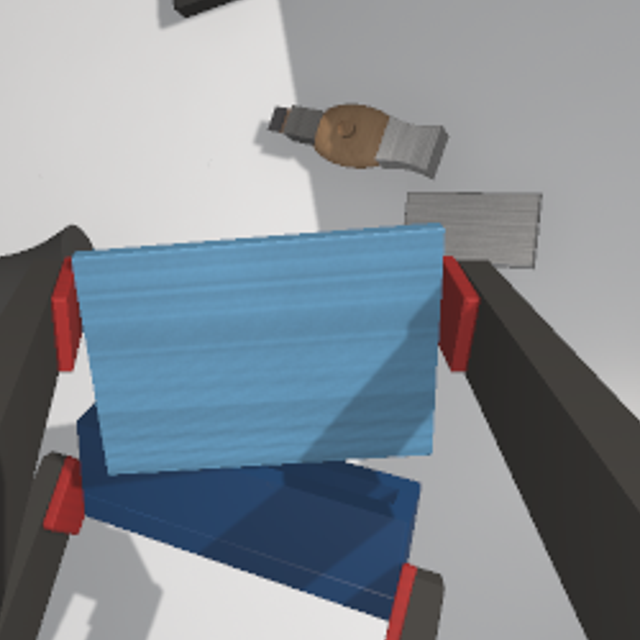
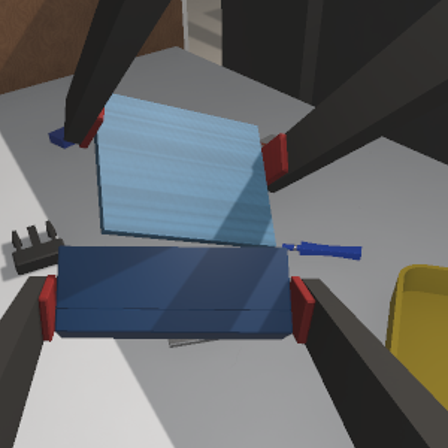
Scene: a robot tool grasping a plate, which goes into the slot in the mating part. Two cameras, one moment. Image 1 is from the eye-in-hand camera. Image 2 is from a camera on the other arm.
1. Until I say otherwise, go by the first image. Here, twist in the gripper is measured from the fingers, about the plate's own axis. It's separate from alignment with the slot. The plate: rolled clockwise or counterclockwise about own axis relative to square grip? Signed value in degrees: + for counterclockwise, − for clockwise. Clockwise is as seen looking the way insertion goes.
0

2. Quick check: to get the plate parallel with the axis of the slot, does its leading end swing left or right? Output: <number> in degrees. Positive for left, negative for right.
5

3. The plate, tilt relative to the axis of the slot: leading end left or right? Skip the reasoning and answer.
Right

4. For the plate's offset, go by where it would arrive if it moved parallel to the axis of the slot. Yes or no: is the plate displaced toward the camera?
Yes

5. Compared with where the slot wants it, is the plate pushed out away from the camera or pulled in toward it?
Pulled in

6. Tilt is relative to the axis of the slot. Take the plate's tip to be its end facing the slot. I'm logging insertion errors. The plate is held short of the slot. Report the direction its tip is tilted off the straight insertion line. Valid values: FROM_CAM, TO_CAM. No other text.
TO_CAM

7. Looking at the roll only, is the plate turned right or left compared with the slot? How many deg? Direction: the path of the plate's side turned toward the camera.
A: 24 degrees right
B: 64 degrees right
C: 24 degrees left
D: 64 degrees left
A

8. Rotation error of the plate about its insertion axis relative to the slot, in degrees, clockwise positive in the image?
-24
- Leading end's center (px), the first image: x=267, y=460
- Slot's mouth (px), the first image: x=239, y=451
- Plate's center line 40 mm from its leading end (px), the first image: x=255, y=248
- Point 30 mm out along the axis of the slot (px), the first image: x=243, y=306
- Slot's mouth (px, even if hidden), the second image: x=171, y=253
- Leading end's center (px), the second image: x=195, y=241
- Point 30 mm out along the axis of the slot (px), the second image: x=170, y=158
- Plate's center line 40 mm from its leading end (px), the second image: x=180, y=115
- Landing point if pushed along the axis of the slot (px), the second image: x=195, y=249
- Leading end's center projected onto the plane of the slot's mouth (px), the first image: x=267, y=472
